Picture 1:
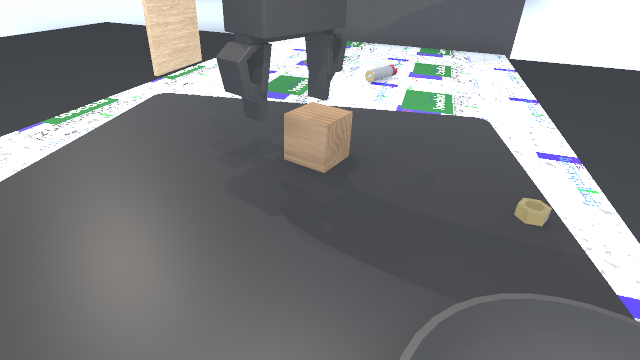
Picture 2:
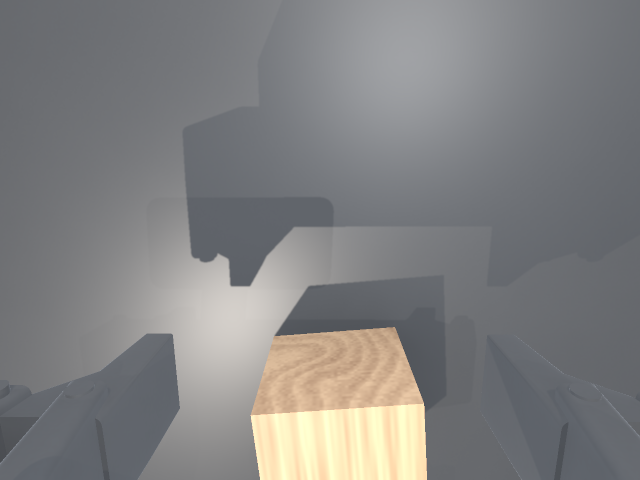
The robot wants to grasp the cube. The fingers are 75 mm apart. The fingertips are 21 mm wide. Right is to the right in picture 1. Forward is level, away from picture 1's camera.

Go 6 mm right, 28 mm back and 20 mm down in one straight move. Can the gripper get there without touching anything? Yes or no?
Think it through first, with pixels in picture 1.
Path of the gripper's tip: (289, 107) to (294, 140)
Height above the table: 41 mm to 21 mm
After 25 mm, a finger hits the cube at (328, 105).
Answer: No
